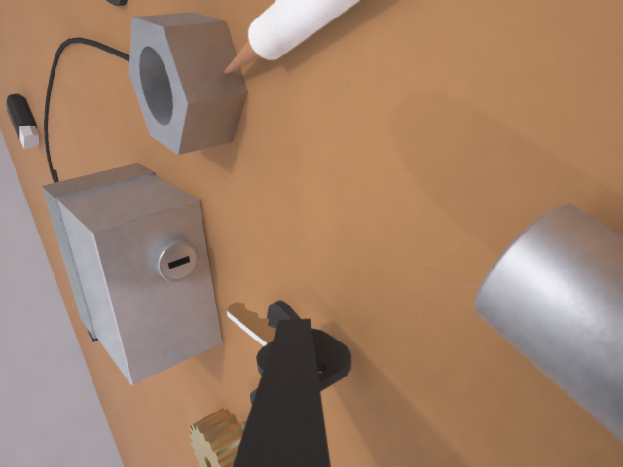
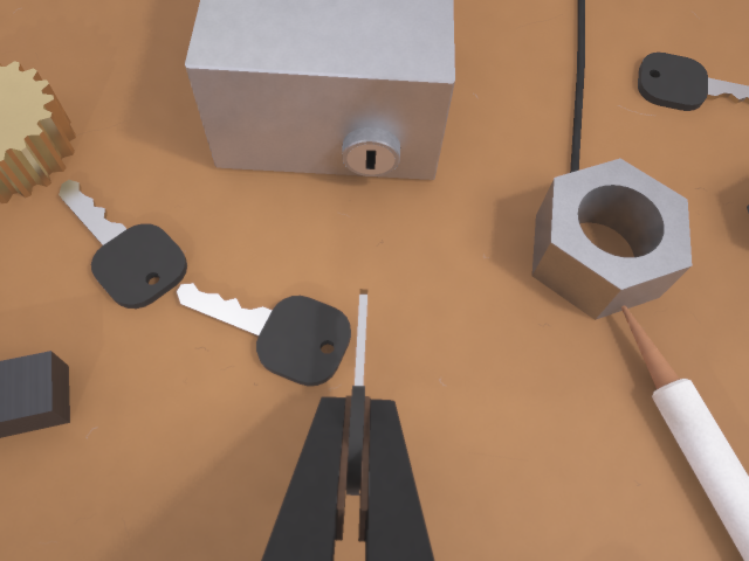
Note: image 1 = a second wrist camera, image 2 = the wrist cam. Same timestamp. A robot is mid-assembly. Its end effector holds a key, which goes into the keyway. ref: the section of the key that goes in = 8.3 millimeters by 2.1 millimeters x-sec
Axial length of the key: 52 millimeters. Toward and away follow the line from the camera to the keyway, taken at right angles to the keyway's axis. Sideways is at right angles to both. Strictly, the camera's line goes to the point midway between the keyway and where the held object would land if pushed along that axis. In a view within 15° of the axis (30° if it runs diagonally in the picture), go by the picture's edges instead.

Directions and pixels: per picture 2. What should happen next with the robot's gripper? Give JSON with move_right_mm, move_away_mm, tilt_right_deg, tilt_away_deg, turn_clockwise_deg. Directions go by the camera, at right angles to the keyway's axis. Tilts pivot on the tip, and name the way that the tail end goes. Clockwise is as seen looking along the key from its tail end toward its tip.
{"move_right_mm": 0.0, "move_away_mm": 0.4, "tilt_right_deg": 0, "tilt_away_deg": 0, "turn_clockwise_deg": 0}
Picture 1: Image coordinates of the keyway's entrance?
(179, 262)
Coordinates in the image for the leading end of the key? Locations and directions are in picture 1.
(233, 305)
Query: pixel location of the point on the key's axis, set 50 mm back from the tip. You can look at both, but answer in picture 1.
(327, 378)
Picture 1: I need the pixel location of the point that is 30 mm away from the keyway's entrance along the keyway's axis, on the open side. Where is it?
(214, 290)
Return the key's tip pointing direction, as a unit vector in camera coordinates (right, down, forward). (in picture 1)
[-0.61, -0.29, 0.73]
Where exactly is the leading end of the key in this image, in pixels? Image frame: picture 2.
(363, 291)
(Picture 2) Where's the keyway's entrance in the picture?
(370, 159)
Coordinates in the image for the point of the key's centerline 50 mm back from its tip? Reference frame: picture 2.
(353, 485)
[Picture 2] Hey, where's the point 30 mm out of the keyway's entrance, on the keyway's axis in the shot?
(366, 246)
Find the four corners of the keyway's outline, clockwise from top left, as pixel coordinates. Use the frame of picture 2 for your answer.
(366, 149), (376, 150), (375, 169), (365, 168)
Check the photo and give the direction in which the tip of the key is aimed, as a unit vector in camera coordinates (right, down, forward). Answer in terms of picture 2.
[0.04, -0.89, 0.46]
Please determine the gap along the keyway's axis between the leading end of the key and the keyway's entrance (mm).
44.0 mm
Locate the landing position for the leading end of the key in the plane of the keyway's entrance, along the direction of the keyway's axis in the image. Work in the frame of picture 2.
(370, 159)
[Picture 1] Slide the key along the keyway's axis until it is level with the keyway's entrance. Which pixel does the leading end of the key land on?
(178, 262)
